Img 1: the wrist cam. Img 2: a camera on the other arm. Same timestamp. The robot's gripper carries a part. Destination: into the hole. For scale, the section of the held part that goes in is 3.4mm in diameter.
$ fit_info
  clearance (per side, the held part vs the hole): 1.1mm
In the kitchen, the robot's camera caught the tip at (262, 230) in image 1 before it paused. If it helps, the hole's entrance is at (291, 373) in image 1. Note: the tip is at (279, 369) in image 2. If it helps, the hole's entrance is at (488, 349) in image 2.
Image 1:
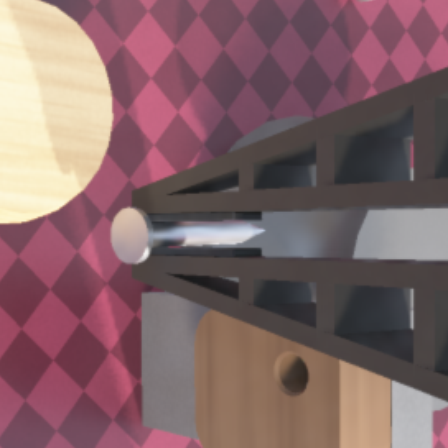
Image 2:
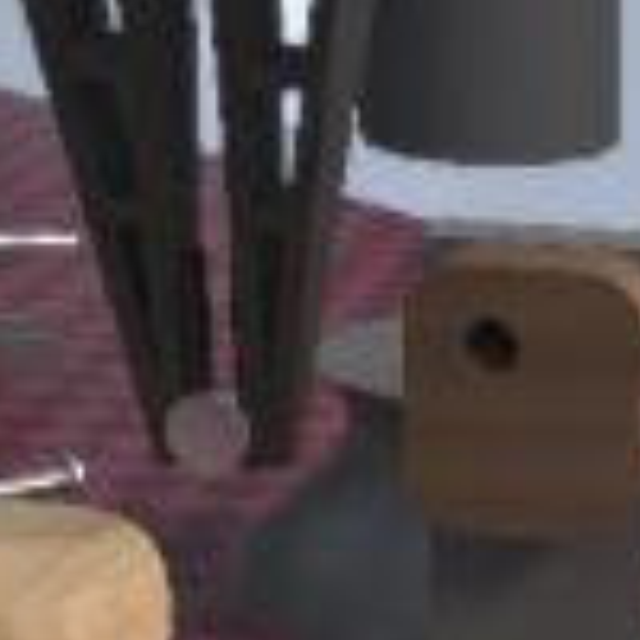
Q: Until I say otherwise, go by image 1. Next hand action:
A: Move the part 21.5 mm down in the image. Then push it straight in.
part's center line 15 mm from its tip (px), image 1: (189, 233)
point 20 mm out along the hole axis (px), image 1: (189, 385)
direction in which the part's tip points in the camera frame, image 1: [0.84, -0.03, 0.55]
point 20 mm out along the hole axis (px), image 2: (447, 402)
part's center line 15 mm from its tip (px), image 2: (239, 404)
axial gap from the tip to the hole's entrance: 2.6 mm
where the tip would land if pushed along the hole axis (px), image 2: (286, 362)
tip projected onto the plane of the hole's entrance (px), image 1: (275, 230)
